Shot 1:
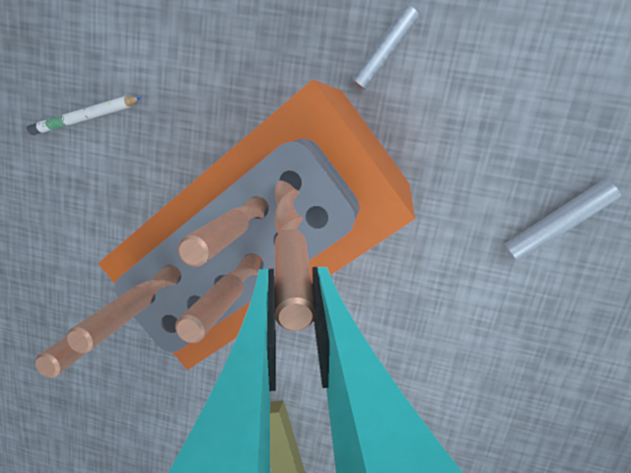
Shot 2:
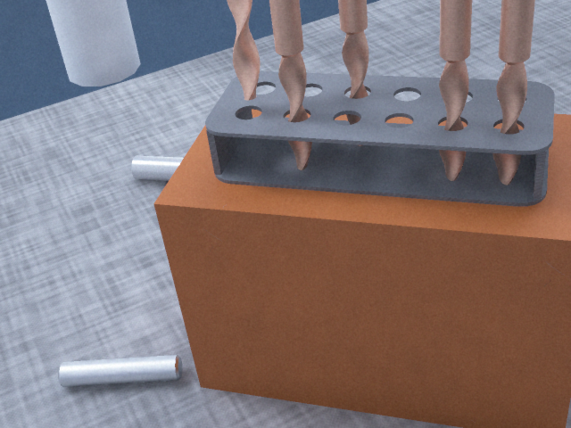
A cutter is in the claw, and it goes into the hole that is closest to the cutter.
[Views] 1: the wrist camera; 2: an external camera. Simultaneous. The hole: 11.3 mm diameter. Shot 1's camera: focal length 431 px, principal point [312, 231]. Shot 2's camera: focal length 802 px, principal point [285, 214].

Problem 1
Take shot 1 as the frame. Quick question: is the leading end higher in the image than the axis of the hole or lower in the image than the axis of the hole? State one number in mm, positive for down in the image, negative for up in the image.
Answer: +1.8

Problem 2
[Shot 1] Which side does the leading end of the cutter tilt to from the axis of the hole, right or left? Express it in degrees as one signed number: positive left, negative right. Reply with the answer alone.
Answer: +15

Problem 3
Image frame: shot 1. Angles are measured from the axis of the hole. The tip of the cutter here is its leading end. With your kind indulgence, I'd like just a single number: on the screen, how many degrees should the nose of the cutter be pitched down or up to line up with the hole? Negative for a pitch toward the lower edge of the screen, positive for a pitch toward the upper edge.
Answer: -11°

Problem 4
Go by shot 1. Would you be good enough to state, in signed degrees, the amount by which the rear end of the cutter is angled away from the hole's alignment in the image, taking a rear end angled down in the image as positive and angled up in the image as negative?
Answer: +11°

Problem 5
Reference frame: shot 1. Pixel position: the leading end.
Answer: [286, 188]

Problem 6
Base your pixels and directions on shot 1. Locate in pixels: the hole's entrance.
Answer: [290, 182]

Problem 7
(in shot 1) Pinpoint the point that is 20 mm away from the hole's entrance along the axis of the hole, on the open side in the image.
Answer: [279, 189]

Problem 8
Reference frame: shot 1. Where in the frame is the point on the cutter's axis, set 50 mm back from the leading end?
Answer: [290, 238]

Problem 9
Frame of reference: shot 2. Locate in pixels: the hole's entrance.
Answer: [248, 112]

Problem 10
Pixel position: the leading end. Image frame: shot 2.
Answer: [250, 97]

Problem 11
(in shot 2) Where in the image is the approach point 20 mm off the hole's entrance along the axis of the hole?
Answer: [242, 69]

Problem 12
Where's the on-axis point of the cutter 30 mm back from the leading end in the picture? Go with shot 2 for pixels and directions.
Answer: [242, 23]

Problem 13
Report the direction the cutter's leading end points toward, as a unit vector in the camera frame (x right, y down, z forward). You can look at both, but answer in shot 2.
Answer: [0.09, 0.95, 0.31]

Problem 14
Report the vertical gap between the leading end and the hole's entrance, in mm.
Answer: 6.3 mm

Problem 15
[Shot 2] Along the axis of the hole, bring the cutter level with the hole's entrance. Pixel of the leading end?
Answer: [252, 111]

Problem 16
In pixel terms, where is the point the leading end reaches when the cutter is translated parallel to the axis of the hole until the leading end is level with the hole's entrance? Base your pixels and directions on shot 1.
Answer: [290, 186]

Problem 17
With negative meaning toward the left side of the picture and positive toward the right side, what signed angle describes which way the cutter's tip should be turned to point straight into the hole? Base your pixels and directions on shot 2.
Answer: +2°
